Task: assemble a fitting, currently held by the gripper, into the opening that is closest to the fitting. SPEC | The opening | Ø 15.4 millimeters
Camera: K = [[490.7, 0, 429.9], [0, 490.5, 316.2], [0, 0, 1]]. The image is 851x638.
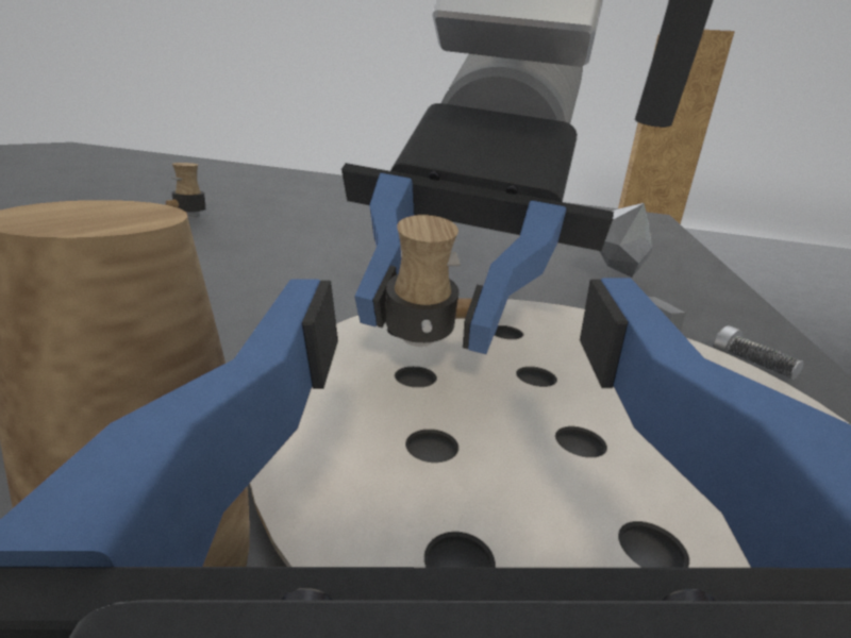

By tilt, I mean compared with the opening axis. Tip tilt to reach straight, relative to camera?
12° toward the camera.
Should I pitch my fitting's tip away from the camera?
No.
